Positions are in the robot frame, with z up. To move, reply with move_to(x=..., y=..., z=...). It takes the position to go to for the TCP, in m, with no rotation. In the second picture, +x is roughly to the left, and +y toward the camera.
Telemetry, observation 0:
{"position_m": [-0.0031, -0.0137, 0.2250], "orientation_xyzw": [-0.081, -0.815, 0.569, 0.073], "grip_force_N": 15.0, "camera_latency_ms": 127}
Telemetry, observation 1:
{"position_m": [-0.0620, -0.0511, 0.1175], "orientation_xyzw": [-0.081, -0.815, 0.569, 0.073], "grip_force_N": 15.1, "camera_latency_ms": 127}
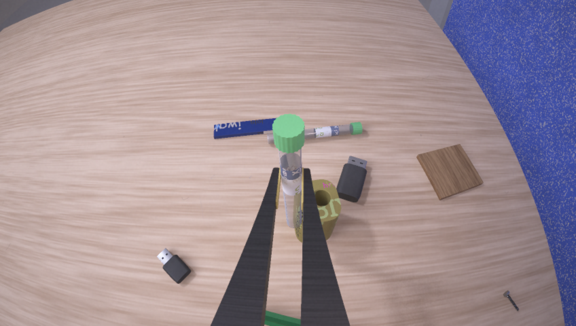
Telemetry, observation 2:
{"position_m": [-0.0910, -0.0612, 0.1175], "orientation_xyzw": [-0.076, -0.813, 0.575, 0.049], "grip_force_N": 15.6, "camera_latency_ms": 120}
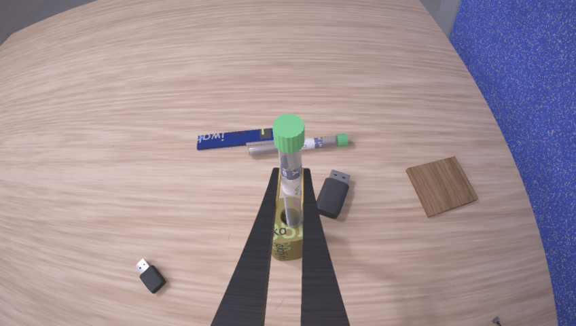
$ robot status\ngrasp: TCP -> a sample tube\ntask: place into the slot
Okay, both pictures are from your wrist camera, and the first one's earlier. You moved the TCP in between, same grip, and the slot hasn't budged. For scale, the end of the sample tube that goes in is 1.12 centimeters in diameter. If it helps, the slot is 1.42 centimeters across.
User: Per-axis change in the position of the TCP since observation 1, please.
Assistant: [-0.0290, -0.0101, 0.0000]
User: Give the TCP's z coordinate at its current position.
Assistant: 0.1175 m
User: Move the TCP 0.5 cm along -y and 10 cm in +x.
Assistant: move_to(x=0.0090, y=-0.0662, z=0.1175)
